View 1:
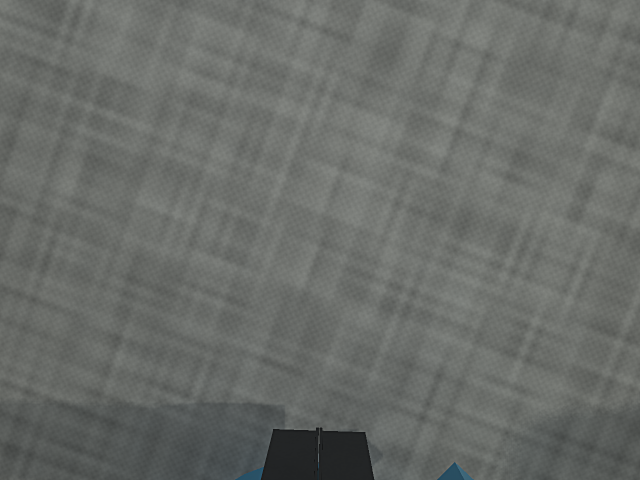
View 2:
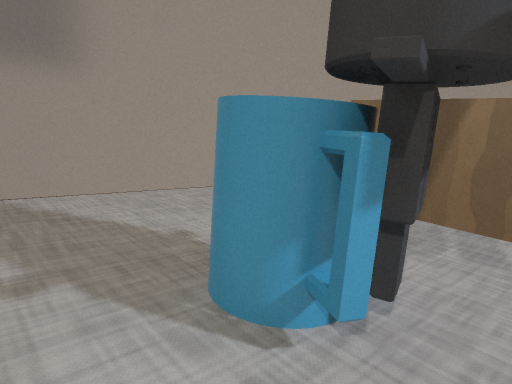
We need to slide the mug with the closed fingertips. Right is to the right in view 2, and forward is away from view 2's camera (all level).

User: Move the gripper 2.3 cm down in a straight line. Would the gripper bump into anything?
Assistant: Yes.
